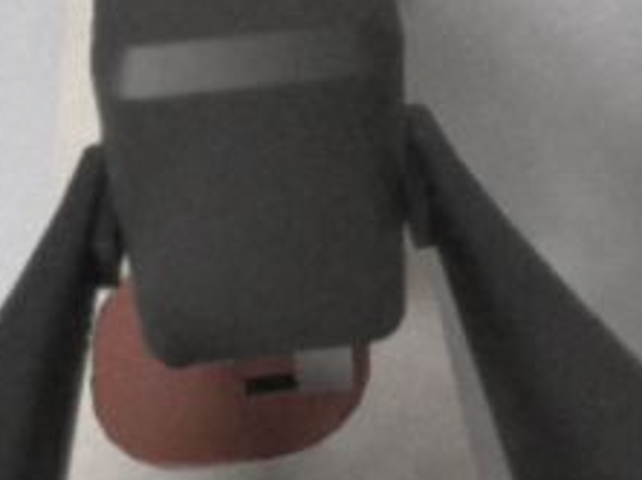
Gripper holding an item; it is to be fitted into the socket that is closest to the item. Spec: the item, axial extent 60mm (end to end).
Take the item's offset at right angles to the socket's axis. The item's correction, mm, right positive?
-6 mm

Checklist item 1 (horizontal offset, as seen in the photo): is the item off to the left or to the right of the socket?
Right

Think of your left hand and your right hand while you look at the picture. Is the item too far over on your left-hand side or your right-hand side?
It's too far over on the right-hand side.

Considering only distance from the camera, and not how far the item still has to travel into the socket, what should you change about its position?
Move it farther from the camera

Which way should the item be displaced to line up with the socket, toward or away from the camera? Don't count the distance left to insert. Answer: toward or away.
away

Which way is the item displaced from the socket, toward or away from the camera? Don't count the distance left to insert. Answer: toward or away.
toward
